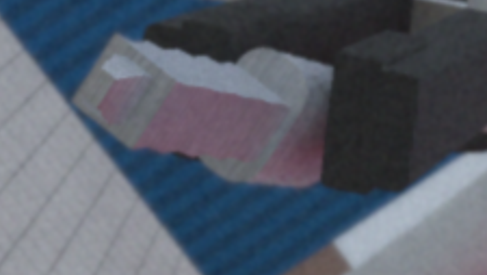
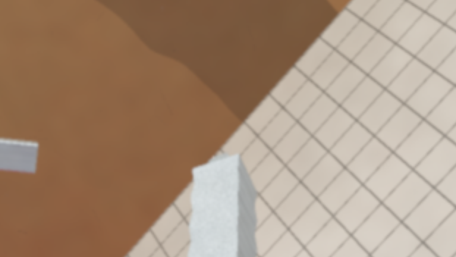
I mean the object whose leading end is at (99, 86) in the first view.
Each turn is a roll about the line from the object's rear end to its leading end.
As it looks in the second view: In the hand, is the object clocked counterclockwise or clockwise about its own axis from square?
counterclockwise
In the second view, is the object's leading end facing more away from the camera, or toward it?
away
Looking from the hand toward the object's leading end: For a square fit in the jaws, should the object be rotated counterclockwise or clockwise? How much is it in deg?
25 degrees clockwise
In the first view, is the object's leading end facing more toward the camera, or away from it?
toward
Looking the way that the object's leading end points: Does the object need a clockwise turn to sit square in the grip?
yes
